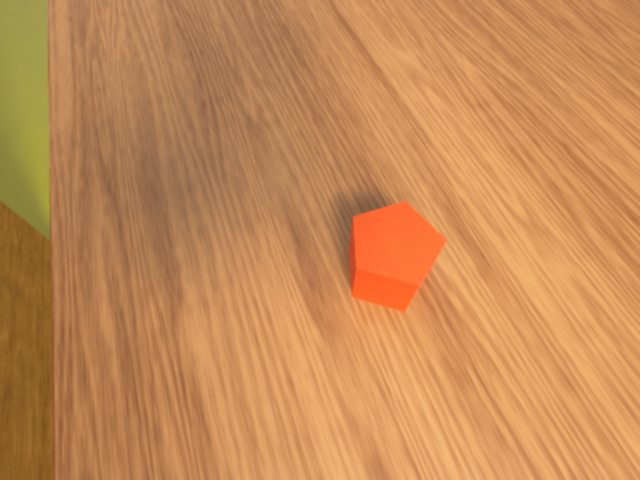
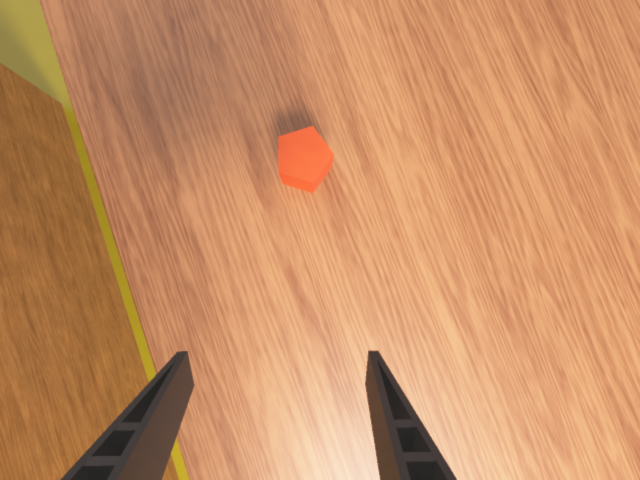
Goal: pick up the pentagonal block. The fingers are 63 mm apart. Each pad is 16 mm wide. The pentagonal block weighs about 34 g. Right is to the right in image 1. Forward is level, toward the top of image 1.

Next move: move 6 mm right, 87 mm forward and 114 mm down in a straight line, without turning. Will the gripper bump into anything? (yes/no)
no
